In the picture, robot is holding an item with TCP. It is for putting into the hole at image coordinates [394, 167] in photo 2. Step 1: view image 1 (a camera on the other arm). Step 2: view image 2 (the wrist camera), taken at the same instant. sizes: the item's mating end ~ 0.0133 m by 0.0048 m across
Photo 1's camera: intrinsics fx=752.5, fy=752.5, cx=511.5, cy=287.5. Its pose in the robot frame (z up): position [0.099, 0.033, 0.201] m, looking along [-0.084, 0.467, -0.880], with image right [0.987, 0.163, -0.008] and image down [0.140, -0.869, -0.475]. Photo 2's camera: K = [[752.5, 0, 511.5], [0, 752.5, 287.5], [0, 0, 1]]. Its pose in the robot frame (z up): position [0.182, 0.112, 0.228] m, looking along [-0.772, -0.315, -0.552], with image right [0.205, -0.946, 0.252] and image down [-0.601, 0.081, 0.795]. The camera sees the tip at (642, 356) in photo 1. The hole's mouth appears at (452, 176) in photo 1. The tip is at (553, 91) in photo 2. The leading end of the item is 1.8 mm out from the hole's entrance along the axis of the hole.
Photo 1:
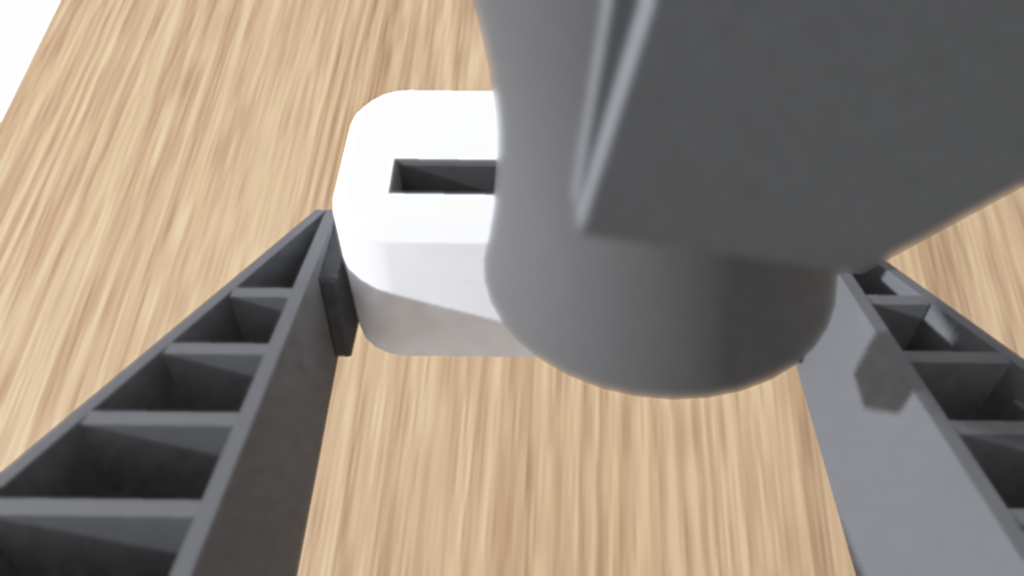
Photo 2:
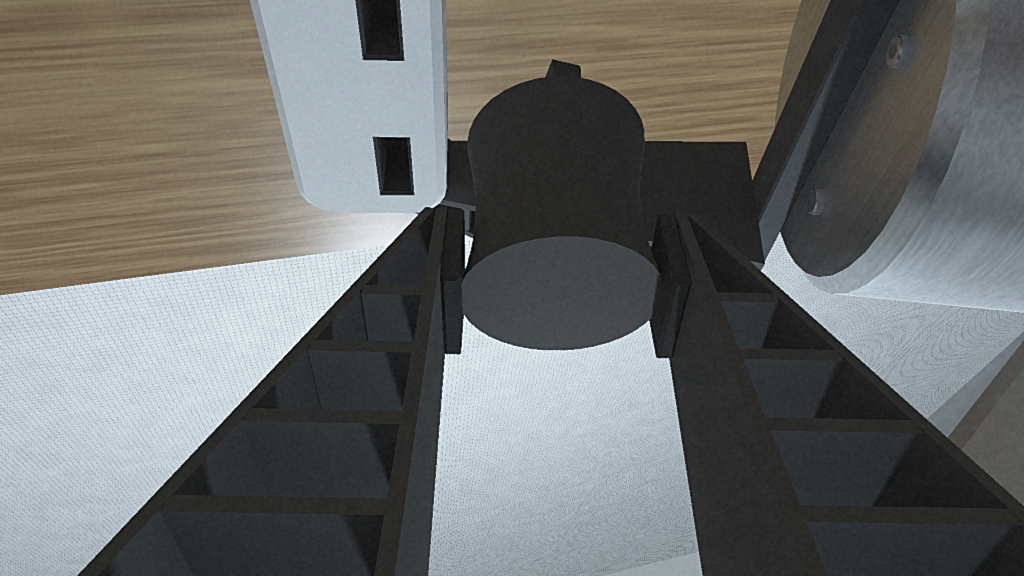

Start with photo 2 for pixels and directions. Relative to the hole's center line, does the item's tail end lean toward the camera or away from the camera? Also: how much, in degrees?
Away, 3°

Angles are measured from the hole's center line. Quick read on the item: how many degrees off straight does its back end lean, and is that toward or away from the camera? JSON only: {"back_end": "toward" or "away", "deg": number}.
{"back_end": "away", "deg": 3}

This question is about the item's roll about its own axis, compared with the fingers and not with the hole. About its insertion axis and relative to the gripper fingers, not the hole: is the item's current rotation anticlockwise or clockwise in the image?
clockwise

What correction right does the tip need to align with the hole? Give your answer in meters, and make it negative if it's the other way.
-0.028

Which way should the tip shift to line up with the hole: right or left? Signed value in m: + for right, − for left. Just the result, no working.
-0.028

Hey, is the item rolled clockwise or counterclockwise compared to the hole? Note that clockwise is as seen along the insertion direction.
Clockwise

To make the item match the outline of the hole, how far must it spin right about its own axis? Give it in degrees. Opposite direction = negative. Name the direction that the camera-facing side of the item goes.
-12

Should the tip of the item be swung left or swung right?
It should be swung left.

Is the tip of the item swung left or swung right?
It's swung right.

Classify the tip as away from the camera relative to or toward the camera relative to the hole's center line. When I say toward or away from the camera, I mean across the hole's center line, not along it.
Toward

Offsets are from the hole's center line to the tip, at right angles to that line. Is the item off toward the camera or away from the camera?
toward the camera
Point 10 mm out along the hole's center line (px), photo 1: (448, 108)
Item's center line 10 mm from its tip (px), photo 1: (651, 284)
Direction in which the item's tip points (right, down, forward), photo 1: [0.04, 0.69, 0.73]
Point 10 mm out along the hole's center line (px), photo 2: (391, 206)
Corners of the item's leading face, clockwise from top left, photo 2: (552, 59), (579, 65), (554, 120), (529, 115)
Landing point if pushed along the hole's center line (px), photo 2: (552, 84)
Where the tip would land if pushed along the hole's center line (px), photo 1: (639, 366)

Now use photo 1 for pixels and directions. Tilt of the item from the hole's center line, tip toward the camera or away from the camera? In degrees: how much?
Toward, 2°

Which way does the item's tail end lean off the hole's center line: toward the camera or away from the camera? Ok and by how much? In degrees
Away, 2°

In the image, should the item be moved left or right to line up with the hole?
Left
